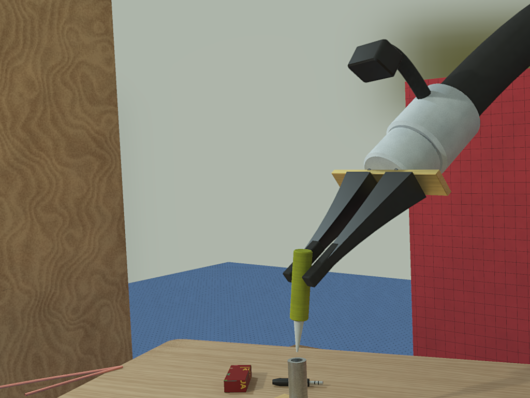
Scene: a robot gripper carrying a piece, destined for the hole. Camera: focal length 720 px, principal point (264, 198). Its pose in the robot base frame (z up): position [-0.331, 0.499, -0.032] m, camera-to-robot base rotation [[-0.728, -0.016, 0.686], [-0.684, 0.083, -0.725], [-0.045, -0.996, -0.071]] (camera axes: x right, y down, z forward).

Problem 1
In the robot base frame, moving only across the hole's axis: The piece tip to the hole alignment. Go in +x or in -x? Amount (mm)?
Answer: +x, 1 mm
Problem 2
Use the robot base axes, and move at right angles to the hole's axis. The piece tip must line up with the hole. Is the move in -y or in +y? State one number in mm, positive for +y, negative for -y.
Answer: 0
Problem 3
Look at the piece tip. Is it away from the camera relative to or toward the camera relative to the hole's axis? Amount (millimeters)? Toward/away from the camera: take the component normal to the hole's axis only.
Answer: Unclear from this view: probably between 5 mm toward and 8 mm away. I'd look again from closer, or from another side.
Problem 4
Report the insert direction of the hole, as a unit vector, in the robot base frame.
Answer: [0.00, 0.00, -1.00]
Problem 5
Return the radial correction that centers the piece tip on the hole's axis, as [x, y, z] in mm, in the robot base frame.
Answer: [0.6, 0.1, 0.0]
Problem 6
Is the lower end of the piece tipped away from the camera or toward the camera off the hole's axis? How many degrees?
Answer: Away, 3 degrees
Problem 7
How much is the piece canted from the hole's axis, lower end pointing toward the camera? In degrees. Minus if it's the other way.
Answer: -3
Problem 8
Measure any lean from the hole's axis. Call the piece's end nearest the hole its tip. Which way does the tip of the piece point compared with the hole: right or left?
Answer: Left
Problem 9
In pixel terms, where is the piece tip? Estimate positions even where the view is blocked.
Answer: (297, 351)
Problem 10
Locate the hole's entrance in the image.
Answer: (296, 360)
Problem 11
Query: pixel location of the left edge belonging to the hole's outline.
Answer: (290, 360)
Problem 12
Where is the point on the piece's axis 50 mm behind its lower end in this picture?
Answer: (300, 293)
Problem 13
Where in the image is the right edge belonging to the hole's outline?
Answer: (302, 359)
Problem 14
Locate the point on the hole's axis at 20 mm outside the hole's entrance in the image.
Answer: (295, 336)
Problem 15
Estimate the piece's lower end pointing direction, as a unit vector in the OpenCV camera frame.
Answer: [-0.05, 0.99, 0.12]
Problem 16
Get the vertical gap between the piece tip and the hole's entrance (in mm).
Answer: 7 mm
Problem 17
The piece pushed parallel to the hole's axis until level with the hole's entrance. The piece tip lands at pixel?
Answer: (297, 360)
